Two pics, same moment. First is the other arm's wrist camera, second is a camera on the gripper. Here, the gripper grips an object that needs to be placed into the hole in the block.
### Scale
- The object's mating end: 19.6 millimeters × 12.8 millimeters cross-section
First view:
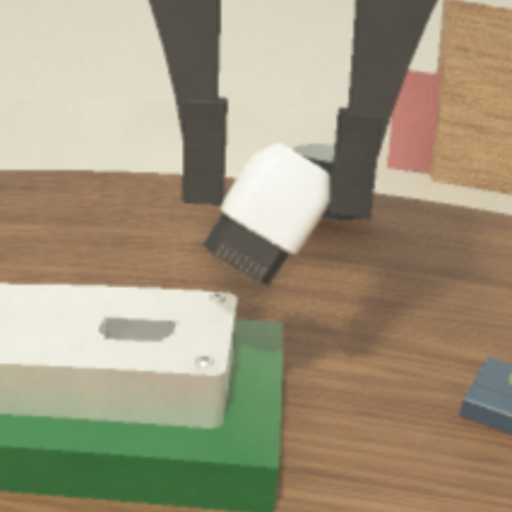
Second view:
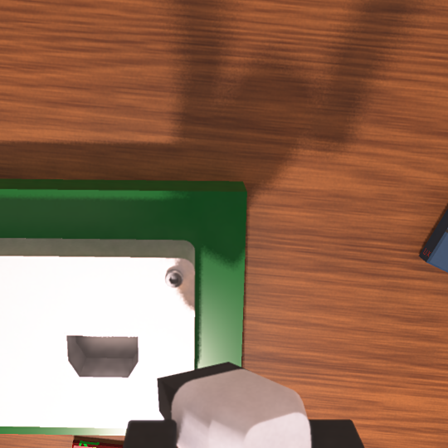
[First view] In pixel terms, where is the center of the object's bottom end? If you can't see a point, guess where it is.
(235, 265)
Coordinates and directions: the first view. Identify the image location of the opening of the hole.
(137, 329)
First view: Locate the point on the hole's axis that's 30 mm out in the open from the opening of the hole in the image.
(134, 224)
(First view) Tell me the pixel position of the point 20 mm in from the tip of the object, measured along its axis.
(276, 200)
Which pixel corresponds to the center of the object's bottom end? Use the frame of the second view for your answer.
(195, 395)
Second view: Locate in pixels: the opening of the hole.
(103, 356)
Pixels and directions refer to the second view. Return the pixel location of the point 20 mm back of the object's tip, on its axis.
(240, 423)
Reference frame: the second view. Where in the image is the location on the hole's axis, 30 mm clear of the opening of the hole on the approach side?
(79, 428)
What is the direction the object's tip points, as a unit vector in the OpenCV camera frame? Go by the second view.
[-0.46, 0.05, 0.89]
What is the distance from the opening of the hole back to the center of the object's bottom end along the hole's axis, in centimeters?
1.96 cm
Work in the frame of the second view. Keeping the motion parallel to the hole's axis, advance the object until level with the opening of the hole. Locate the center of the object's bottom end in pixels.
(195, 353)
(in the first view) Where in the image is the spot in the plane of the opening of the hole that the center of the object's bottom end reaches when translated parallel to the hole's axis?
(232, 333)
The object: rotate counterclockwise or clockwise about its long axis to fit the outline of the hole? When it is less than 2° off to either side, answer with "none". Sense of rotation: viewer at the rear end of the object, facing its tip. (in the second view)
none
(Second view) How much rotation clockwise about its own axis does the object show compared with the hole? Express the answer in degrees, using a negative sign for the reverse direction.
-0.4
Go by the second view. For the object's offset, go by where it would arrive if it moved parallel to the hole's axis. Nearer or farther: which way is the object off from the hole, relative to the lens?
Nearer
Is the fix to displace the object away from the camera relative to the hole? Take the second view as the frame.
Yes
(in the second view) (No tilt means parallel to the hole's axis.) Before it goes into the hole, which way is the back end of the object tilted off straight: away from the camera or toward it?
The back end is tilted 21.5° toward the camera.
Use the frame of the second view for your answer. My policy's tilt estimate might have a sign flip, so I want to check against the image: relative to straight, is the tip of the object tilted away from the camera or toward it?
The tip is tilted away from the camera.
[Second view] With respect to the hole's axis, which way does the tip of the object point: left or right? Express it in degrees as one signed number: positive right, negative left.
-25.1
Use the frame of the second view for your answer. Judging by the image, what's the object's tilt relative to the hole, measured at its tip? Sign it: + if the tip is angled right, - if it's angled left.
-25.1°
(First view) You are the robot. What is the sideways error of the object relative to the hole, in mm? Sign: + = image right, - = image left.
+25.6 mm
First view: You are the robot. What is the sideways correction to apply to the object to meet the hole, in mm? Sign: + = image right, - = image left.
-25.6 mm
